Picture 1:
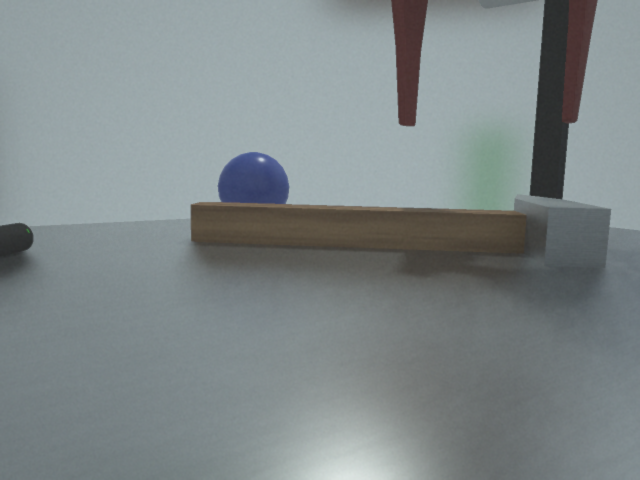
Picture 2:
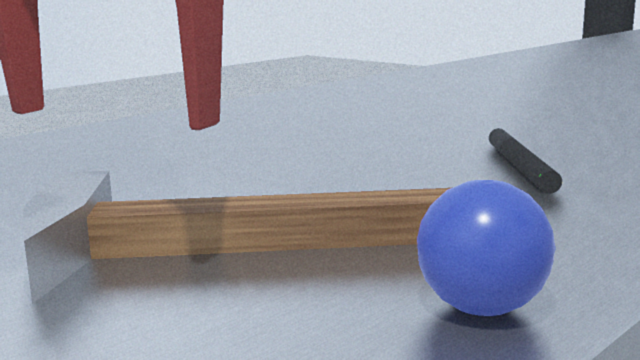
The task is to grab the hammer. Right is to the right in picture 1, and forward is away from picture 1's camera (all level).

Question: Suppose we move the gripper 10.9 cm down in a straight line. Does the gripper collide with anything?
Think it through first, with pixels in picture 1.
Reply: Path of the gripper's tip: [481, 124] to [471, 281]
Height above the table: 8.0 cm to -2.9 cm
After 4.9 cm, a finger hits the hammer at [556, 201].
Answer: Yes.
